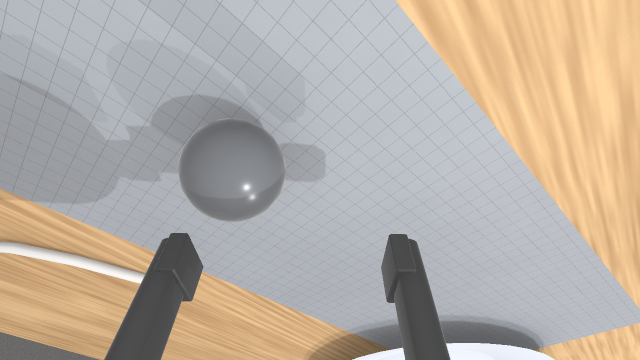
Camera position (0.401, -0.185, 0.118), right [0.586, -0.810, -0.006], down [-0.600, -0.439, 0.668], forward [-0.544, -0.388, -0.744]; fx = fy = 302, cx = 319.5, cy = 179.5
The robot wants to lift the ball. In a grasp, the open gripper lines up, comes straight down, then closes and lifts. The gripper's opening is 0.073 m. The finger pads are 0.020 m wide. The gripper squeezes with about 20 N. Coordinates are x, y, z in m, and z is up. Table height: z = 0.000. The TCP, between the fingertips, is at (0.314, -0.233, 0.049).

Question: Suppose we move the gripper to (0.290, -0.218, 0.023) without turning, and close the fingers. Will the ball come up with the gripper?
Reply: No.

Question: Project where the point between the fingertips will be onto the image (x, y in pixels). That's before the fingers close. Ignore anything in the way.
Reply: (239, 217)

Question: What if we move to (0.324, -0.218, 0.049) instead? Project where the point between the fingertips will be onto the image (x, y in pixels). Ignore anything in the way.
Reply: (268, 221)
